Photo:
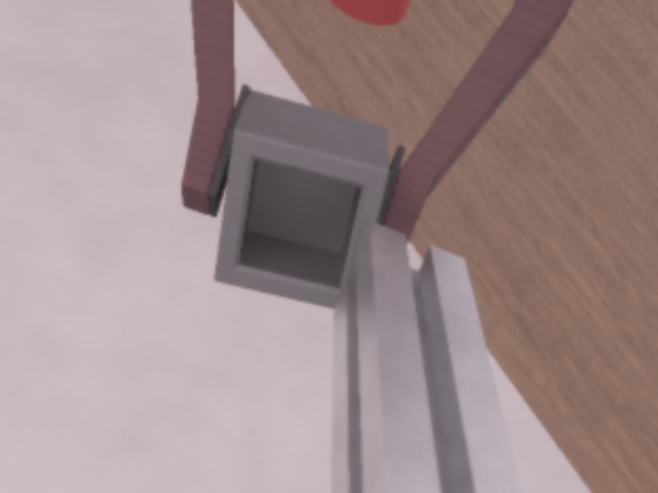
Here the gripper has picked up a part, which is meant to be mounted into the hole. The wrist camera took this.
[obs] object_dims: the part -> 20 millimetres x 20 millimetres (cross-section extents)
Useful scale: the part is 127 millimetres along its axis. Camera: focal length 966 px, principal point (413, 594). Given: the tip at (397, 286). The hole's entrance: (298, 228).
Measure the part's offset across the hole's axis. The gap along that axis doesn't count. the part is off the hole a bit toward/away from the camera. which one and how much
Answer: away, 9.9 mm
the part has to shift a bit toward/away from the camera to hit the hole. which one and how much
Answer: toward, 9.9 mm
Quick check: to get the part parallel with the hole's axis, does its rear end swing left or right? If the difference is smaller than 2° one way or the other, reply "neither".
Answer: neither
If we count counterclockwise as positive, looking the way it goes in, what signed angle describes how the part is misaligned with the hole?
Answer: -8°
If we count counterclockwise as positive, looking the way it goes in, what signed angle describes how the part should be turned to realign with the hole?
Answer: 8°
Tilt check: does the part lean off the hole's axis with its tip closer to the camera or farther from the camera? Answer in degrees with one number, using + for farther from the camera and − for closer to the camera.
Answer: -1
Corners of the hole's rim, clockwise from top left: (253, 160), (362, 188), (339, 290), (237, 266)
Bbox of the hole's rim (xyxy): [237, 160, 362, 290]
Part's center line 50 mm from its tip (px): (411, 414)
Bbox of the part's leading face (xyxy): [333, 220, 464, 346]
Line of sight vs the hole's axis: 20°
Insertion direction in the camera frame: [-0.04, -0.64, 0.77]
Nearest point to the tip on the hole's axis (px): (298, 229)
